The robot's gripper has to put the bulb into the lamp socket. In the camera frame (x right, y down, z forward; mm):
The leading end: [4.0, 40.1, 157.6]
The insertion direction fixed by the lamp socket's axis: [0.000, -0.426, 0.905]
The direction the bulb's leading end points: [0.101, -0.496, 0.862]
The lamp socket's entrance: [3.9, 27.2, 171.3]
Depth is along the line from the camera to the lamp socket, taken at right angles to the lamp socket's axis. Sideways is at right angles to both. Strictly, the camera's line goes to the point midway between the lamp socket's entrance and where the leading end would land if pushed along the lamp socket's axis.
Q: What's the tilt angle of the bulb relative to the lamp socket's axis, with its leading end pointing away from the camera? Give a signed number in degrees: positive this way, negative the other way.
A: -4

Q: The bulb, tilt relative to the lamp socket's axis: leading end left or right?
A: Right

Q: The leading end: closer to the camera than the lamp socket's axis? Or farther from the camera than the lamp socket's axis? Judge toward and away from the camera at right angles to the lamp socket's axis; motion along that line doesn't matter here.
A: Farther
